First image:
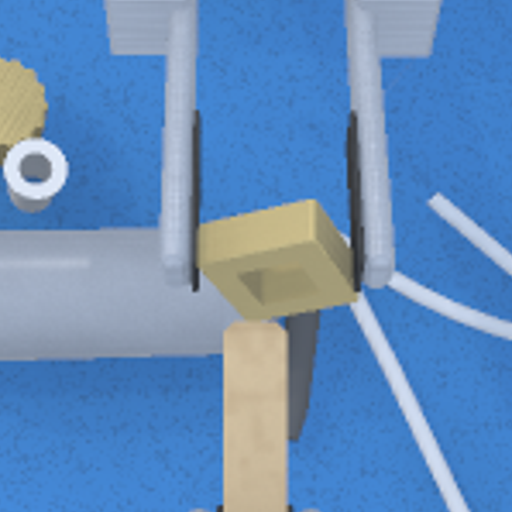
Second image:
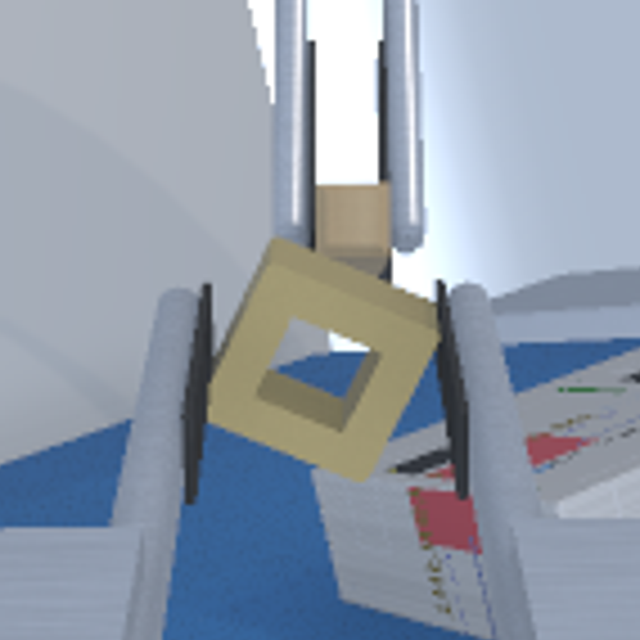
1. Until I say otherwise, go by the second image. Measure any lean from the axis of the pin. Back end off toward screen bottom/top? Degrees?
Toward screen bottom, 28°
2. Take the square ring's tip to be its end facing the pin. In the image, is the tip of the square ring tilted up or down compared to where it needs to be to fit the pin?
up
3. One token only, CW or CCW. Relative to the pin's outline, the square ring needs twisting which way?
CCW
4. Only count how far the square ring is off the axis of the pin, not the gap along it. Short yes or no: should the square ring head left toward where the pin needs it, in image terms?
No
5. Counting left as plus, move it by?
-3.8 mm
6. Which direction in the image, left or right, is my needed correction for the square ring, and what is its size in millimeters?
Right, 3.8 mm
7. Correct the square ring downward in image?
No
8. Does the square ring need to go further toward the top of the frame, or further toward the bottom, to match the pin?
Further toward the top
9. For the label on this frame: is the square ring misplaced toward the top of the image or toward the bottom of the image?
Bottom
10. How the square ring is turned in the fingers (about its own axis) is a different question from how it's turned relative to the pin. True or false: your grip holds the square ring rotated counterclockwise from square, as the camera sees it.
False
